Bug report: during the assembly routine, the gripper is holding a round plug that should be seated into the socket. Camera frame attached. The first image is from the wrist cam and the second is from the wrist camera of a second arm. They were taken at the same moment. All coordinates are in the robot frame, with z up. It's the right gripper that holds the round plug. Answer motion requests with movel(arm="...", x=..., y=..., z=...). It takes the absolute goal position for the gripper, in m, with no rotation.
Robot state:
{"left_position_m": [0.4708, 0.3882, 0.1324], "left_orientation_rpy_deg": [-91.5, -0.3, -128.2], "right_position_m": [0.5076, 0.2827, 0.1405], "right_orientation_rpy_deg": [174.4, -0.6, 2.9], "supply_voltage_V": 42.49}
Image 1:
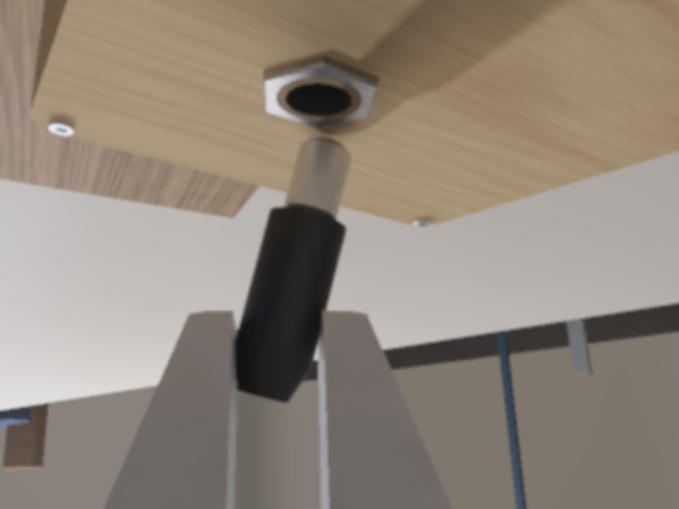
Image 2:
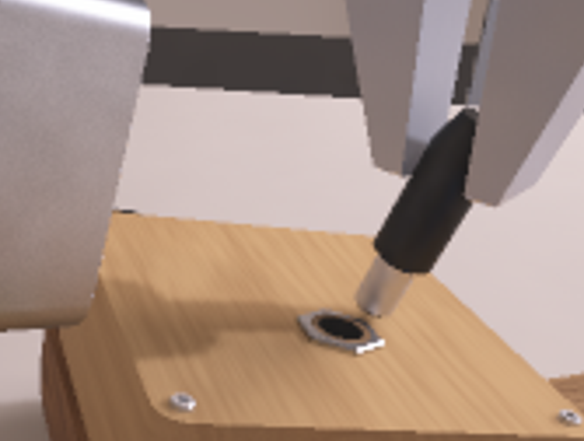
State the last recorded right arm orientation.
[174.4, -0.6, 2.9]
